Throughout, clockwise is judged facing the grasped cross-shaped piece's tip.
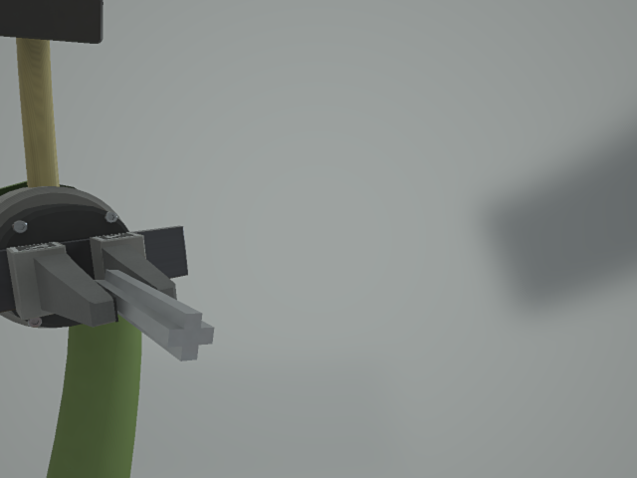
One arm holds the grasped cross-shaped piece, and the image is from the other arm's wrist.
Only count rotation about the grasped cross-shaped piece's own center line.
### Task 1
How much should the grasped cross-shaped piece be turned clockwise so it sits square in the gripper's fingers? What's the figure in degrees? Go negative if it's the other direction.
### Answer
-12

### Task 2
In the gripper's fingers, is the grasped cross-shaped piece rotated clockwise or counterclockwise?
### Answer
clockwise
